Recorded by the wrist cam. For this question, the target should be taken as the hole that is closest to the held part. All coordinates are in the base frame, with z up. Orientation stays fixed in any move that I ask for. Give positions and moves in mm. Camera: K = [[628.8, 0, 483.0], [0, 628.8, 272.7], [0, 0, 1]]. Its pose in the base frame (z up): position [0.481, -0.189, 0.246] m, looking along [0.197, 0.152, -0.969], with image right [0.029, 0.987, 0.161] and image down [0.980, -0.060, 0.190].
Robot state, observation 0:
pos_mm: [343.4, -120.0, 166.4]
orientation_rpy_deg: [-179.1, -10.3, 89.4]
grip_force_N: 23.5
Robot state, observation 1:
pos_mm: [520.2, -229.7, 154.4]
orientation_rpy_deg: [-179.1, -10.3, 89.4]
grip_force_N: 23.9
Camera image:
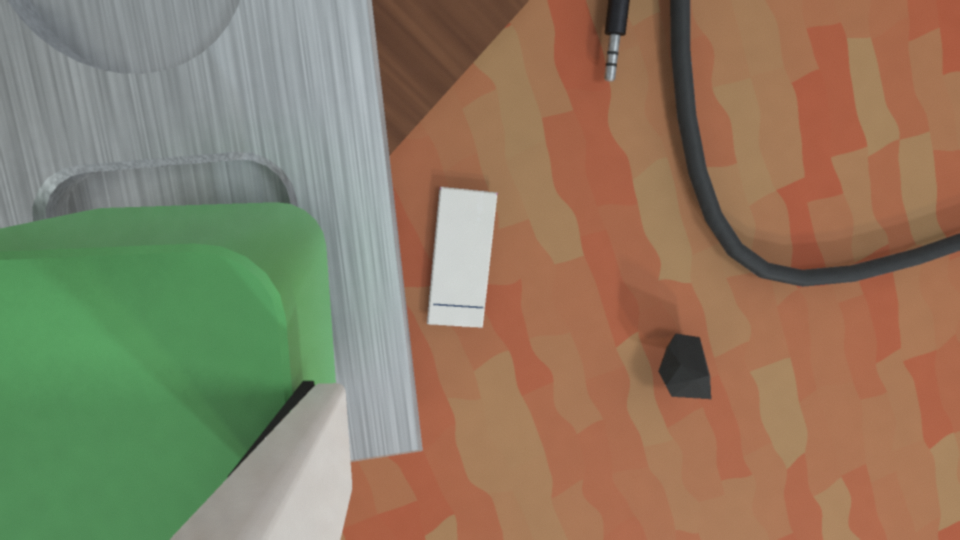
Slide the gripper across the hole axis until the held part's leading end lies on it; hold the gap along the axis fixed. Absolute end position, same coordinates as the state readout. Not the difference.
[513.2, -240.1, 154.4]

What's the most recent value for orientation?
[-179.1, -10.3, 89.4]

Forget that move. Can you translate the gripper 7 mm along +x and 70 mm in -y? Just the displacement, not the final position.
[7.0, -70.0, 0.0]
